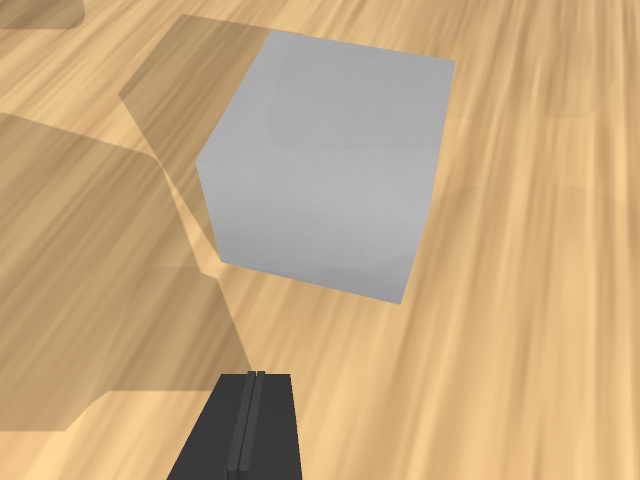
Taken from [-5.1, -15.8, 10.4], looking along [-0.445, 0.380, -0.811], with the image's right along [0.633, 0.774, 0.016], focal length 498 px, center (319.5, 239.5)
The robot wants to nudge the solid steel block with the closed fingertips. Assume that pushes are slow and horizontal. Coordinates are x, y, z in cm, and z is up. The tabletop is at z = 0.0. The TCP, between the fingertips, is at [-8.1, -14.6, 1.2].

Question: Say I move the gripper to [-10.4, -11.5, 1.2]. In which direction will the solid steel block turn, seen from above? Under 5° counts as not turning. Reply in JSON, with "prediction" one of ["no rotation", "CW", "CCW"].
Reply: {"prediction": "no rotation"}

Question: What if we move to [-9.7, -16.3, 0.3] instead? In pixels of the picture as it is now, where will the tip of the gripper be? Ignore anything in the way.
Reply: [145, 404]

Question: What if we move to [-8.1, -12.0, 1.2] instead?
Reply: [363, 319]
